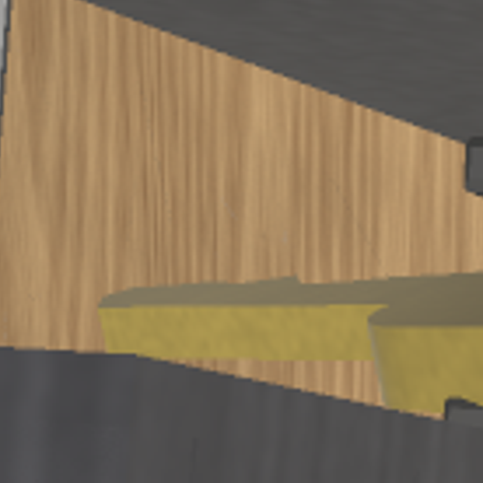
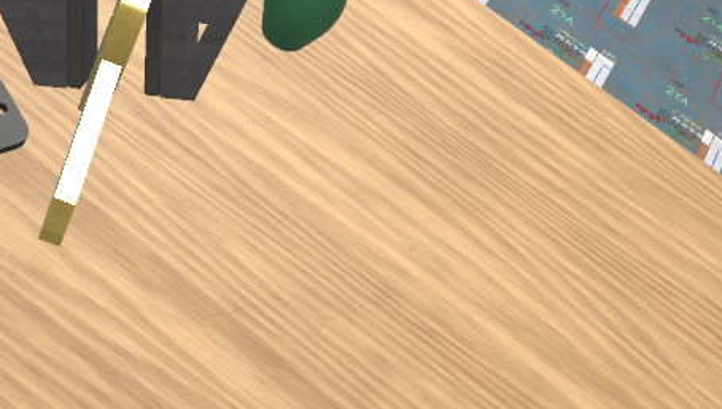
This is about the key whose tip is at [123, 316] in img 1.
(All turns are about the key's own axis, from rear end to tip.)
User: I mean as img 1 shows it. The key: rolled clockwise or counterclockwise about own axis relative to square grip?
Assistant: counterclockwise

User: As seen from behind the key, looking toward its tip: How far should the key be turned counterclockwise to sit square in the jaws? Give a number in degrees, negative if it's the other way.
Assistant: -21

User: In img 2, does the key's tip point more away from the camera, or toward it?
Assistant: toward

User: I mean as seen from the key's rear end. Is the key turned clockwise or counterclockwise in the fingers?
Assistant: counterclockwise

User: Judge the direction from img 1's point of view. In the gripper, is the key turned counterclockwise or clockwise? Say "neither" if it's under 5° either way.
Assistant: counterclockwise
